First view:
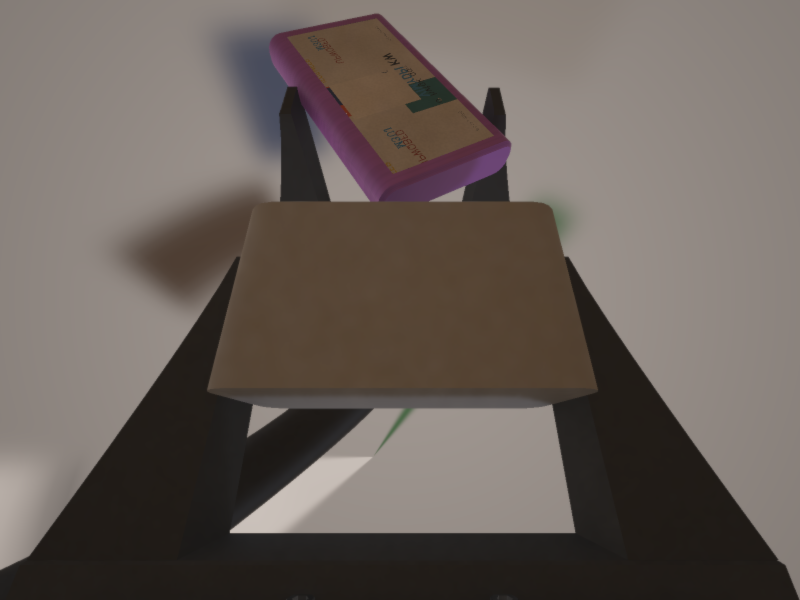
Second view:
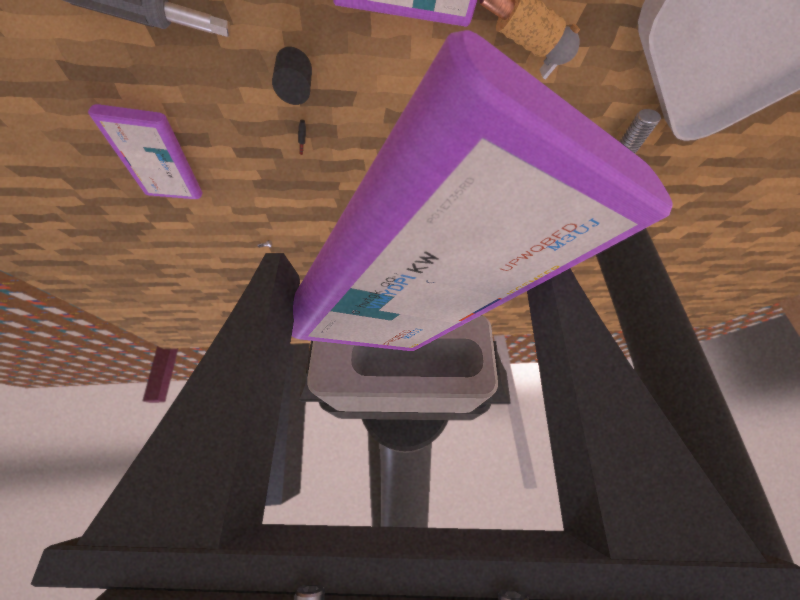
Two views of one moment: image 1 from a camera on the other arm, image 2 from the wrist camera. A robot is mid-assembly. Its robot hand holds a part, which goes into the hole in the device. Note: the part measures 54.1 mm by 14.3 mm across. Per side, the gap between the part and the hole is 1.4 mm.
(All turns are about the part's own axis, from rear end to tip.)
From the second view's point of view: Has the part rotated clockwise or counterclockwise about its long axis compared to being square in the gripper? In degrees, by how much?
6 degrees counterclockwise
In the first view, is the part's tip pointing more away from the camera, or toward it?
Toward
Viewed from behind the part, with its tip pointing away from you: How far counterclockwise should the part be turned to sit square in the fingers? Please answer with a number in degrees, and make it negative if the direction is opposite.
-6
